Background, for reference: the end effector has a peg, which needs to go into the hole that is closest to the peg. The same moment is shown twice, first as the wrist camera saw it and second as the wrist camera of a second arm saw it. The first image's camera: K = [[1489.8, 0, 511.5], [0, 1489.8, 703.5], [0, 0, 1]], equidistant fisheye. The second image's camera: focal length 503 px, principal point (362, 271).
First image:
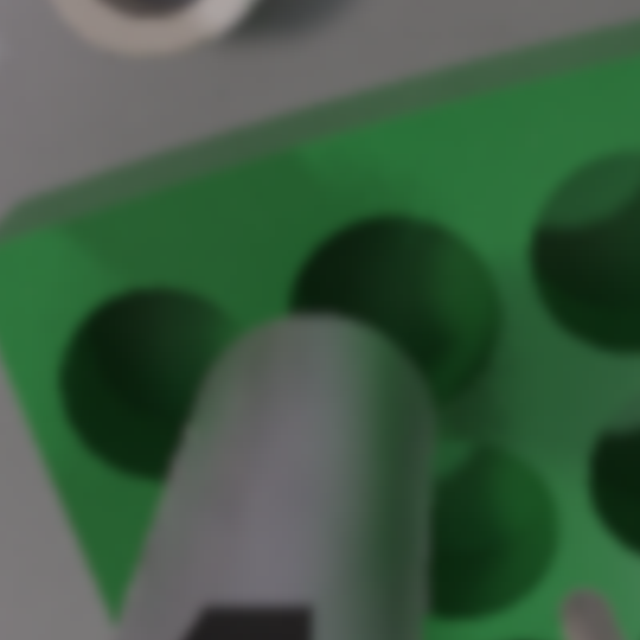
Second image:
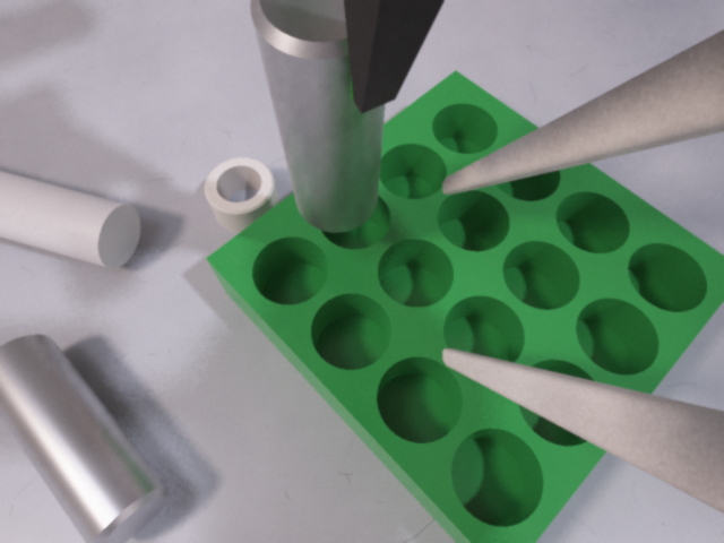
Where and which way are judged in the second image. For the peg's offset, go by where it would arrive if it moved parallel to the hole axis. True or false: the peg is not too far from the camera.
True
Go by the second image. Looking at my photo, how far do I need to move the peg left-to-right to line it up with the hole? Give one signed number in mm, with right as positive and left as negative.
+5.8 mm
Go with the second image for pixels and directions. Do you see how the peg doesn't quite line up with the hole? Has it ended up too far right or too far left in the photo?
It's ended up too far left.
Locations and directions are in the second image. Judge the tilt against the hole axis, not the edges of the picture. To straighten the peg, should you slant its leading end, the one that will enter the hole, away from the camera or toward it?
toward
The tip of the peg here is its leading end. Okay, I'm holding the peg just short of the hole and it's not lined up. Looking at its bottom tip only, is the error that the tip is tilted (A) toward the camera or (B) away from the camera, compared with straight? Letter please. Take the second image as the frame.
B
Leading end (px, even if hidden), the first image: (317, 416)
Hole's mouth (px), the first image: (393, 318)
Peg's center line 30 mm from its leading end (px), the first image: (287, 559)
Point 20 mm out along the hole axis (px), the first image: (391, 370)
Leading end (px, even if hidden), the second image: (336, 198)
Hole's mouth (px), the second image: (354, 217)
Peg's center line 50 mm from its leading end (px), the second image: (328, 94)
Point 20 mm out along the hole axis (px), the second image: (353, 185)
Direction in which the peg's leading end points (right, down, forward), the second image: [-0.01, 0.34, 0.94]
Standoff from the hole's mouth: 23.7 mm
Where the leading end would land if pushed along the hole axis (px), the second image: (339, 234)
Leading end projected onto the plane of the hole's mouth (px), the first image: (328, 349)
